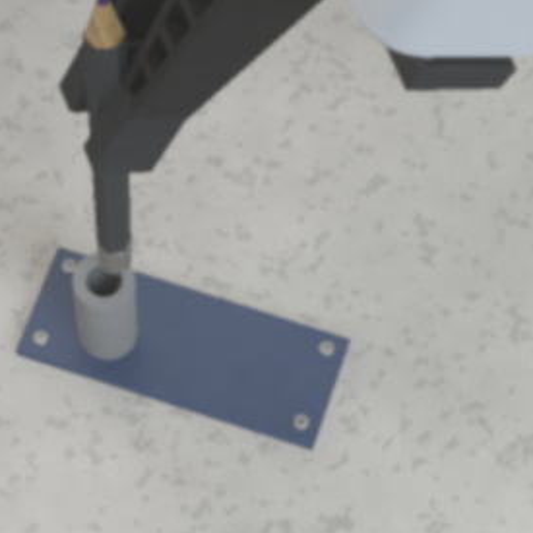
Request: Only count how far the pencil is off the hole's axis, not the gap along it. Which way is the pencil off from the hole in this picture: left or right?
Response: right
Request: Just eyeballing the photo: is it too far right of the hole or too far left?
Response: It's too far right.
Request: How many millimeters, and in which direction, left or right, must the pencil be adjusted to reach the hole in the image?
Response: 3.2 mm, left
